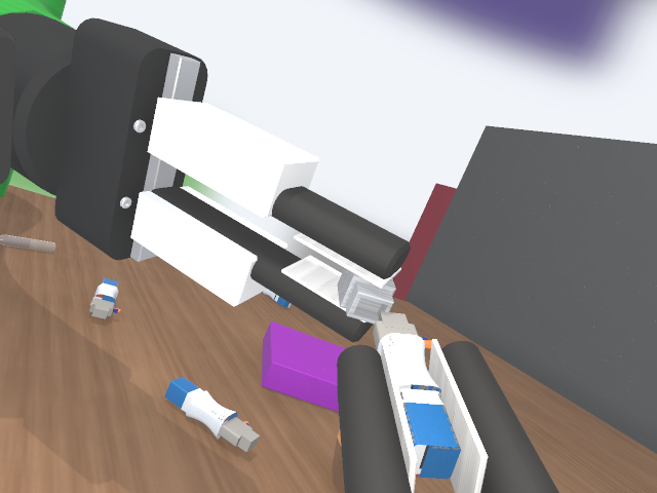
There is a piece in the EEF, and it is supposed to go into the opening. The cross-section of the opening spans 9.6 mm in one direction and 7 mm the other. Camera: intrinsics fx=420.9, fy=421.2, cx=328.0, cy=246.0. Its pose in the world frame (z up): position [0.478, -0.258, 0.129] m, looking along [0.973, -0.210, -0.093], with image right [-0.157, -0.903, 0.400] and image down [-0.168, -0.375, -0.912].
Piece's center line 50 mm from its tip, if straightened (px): (428, 446)
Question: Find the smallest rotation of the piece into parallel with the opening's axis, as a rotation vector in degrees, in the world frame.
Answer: [0, 0, 0]
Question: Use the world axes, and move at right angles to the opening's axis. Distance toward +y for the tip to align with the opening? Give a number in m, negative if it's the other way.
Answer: 0.0080
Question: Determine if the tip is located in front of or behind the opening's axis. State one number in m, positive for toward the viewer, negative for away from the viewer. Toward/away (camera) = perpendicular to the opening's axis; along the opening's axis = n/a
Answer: -0.0056
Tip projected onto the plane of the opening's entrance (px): (390, 319)
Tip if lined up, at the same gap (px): (370, 310)
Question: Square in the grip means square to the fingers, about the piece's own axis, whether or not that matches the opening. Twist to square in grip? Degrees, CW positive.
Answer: -9°
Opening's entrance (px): (370, 309)
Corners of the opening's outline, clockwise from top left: (360, 297), (387, 305), (379, 322), (353, 314)
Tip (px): (390, 319)
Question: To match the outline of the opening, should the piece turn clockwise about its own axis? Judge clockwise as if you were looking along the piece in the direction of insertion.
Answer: Yes
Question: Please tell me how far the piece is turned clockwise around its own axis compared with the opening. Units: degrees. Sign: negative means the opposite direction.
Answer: -13
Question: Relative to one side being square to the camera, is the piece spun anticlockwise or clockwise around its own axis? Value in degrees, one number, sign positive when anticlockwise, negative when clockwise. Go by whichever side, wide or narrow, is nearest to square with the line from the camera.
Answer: -25
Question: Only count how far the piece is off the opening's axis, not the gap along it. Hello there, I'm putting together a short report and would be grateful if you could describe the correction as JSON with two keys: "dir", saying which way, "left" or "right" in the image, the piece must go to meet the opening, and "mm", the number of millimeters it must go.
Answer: {"dir": "left", "mm": 5.7}
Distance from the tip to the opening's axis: 0.0080 m
